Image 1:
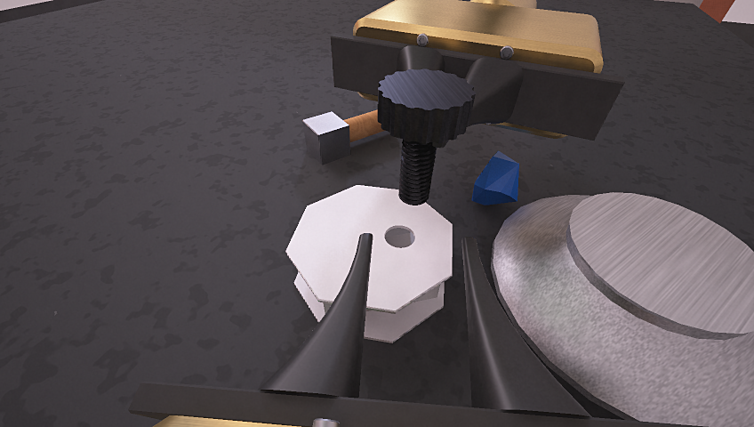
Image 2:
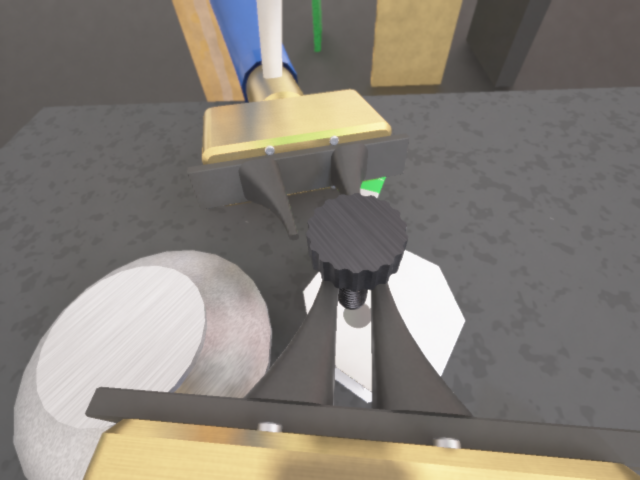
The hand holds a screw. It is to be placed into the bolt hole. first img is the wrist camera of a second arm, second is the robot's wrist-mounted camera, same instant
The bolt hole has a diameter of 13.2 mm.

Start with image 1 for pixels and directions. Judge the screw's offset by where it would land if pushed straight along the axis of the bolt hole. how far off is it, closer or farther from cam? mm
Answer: farther, 1.2 mm
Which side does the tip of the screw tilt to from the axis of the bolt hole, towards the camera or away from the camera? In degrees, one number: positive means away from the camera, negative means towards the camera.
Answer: 0
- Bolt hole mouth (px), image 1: (399, 236)
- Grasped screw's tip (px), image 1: (413, 195)
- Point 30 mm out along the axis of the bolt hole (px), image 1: (404, 180)
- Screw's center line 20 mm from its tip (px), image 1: (418, 151)
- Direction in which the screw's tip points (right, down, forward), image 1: [-0.01, 0.72, 0.69]
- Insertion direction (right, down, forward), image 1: [-0.02, 0.73, 0.69]
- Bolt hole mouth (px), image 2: (357, 314)
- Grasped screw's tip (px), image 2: (351, 296)
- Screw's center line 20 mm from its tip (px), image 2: (353, 270)
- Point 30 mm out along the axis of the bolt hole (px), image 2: (361, 282)
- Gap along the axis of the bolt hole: 22.2 mm
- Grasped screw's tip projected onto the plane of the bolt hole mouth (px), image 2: (350, 318)
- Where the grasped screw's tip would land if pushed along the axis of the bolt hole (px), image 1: (408, 235)
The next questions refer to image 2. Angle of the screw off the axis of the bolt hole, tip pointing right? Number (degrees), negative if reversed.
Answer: 0
